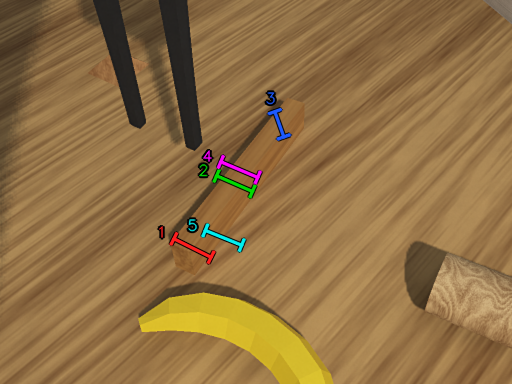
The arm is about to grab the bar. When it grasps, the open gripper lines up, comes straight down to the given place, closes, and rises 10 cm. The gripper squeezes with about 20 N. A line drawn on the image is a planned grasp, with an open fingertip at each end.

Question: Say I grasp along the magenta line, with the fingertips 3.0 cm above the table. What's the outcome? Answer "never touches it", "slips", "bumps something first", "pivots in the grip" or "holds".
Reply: never touches it
